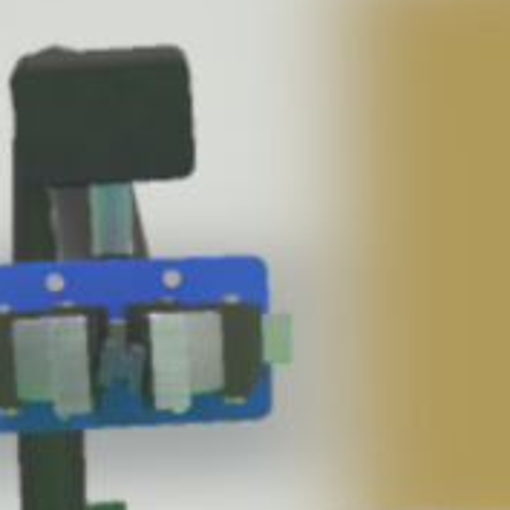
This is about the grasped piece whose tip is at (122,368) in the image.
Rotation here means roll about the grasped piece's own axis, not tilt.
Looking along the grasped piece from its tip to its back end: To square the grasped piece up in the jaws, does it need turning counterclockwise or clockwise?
Counterclockwise

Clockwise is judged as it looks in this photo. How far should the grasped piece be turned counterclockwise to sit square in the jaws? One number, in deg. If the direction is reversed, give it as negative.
14.4

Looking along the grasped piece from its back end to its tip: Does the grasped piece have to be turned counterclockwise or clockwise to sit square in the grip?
Clockwise
